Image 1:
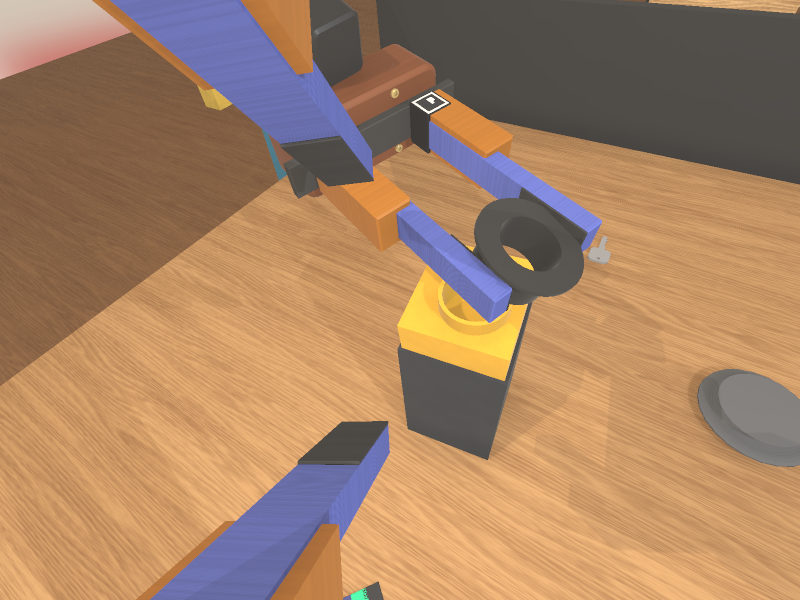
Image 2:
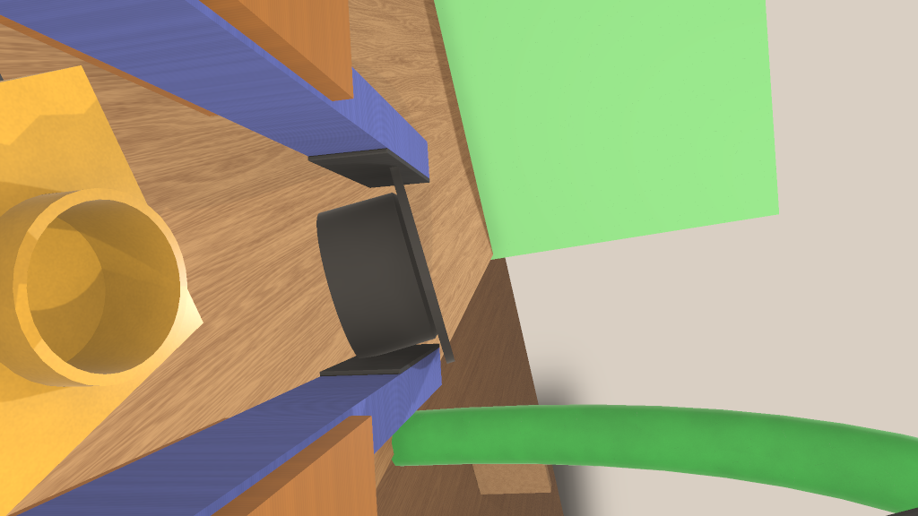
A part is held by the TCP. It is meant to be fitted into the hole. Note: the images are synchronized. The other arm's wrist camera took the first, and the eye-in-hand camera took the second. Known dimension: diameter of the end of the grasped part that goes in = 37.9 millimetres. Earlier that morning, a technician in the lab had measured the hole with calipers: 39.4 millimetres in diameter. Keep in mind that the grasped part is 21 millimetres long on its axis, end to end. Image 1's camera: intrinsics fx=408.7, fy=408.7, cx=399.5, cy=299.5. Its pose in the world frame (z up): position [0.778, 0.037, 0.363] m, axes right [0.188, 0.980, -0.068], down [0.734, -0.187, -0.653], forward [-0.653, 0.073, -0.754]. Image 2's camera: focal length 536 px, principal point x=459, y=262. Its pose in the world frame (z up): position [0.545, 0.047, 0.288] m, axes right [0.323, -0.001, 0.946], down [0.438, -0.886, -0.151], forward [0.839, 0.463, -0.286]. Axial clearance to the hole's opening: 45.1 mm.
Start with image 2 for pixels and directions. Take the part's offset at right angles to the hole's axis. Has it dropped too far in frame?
Yes

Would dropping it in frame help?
No

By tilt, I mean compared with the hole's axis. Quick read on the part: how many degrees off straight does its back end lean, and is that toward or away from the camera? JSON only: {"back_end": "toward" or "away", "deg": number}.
{"back_end": "away", "deg": 17}

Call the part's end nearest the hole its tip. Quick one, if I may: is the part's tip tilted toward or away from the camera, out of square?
Toward

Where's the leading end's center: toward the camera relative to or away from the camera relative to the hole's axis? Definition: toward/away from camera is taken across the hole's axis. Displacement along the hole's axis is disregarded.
Away

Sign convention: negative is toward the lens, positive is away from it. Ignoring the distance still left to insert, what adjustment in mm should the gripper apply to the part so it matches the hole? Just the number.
-23

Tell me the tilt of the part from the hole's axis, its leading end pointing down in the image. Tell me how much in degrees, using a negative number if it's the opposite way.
+13

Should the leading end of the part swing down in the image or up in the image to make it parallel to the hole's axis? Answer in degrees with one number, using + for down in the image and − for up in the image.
-13
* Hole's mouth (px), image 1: x=475, y=293
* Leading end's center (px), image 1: x=507, y=270
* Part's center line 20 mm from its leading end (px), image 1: x=529, y=245
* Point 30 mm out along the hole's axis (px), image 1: x=477, y=260
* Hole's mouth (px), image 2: x=115, y=286
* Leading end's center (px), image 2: x=342, y=286
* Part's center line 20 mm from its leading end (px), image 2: x=420, y=263
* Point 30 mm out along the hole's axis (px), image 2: x=229, y=278
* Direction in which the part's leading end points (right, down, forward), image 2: [-0.96, 0.28, -0.06]
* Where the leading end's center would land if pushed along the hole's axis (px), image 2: x=189, y=295
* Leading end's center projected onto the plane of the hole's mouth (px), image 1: x=499, y=321
